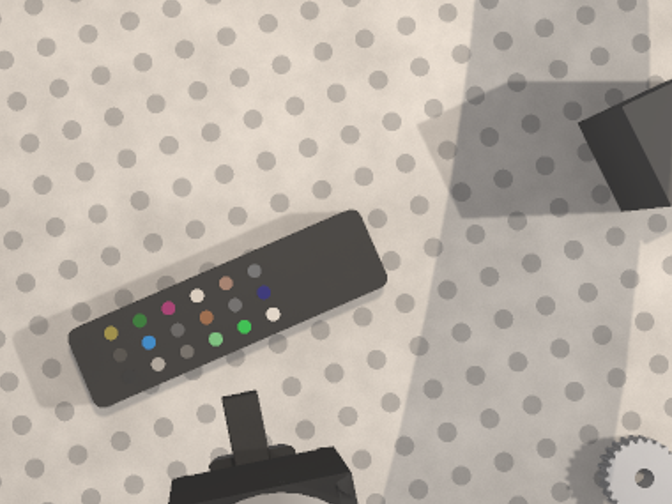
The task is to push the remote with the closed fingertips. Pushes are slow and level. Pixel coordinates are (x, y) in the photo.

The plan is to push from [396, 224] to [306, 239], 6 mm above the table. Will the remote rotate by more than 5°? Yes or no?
Yes
